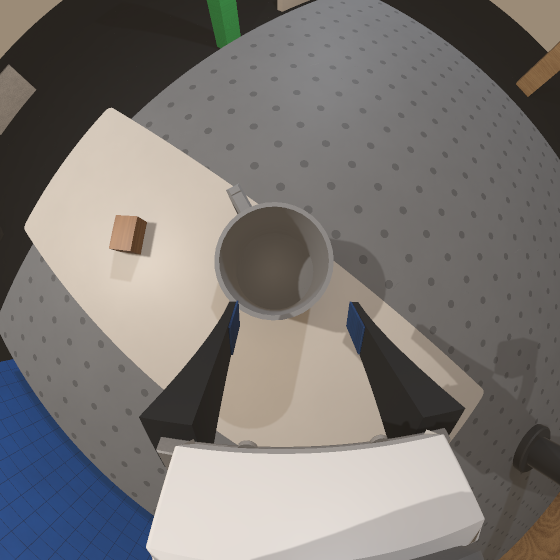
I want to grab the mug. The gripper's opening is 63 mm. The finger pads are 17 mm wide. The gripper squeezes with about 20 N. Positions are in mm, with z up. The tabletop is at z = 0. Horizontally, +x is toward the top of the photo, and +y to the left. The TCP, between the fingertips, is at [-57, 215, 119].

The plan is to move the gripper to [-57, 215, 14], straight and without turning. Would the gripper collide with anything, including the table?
Yes.

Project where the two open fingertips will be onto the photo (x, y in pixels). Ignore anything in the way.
[254, 306] and [319, 307]

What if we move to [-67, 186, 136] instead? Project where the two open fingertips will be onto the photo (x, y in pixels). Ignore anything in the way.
[292, 333] and [404, 330]

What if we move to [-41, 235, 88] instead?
[217, 287] and [307, 288]

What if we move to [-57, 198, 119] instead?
[268, 313] and [374, 313]

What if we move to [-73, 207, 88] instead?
[257, 333] and [347, 333]
